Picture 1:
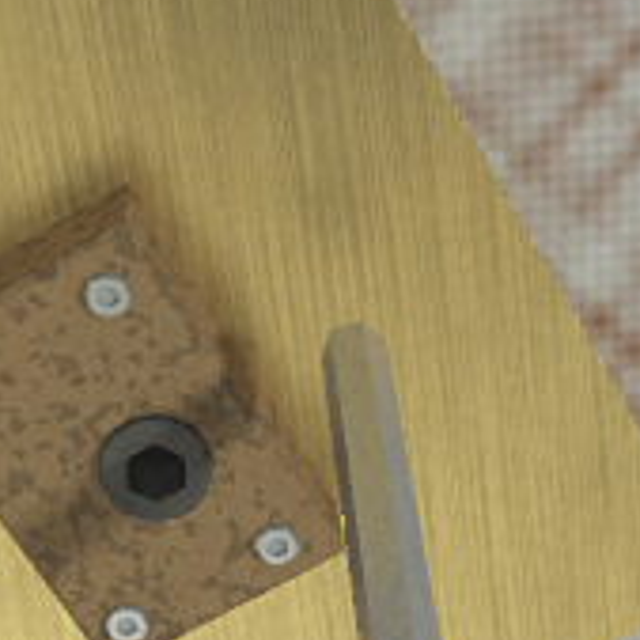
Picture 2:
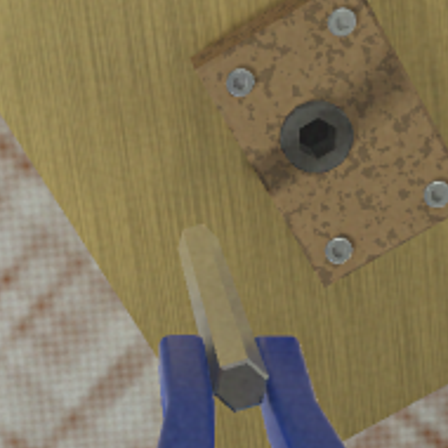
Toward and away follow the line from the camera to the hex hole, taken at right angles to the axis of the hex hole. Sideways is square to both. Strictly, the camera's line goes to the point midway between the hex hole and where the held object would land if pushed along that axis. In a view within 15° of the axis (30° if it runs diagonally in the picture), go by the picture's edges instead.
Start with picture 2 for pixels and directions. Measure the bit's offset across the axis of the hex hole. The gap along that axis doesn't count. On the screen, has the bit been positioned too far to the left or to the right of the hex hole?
It has been positioned too far to the left.

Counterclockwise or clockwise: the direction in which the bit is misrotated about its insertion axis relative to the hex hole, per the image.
clockwise

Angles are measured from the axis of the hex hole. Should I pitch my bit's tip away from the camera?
No.

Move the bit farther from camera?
No

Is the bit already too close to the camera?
No

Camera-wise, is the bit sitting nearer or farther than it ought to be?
farther
